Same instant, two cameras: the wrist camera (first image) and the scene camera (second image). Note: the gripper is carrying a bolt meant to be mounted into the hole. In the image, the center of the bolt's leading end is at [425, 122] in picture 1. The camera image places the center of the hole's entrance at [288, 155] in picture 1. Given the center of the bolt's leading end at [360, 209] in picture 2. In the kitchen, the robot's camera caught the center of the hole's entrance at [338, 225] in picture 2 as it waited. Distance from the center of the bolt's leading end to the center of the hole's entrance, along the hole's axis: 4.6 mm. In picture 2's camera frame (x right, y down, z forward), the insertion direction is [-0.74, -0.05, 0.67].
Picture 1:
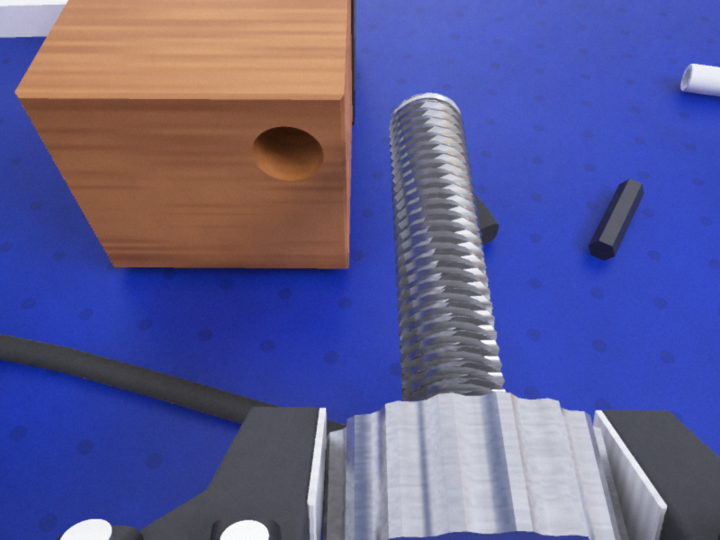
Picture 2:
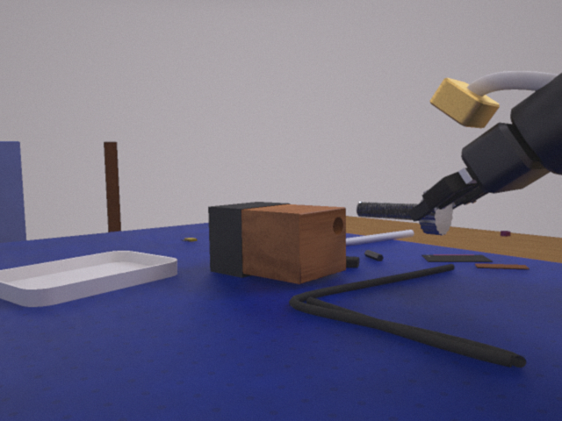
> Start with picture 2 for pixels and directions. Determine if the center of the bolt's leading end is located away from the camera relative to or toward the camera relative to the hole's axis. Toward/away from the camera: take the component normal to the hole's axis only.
away
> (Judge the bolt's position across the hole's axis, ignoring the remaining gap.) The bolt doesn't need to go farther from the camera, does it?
No, it doesn't.
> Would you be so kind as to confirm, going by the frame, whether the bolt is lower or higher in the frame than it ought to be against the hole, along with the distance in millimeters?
Higher, 17.8 mm
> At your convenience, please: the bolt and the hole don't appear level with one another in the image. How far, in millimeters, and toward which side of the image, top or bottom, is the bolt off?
Toward the top, 17.8 mm
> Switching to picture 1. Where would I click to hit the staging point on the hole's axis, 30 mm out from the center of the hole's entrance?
[276, 253]
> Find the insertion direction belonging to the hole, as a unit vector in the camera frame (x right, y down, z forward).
[0.01, -0.81, 0.59]
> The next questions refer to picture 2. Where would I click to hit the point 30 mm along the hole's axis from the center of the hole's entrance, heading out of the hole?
[365, 228]
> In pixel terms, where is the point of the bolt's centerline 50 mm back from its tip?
[406, 211]
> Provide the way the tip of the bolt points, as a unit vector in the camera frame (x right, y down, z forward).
[-0.75, -0.05, 0.66]
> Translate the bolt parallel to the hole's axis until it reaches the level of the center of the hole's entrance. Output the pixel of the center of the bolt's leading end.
[356, 208]
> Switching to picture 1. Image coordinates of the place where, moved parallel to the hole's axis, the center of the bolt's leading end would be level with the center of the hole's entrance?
[424, 108]
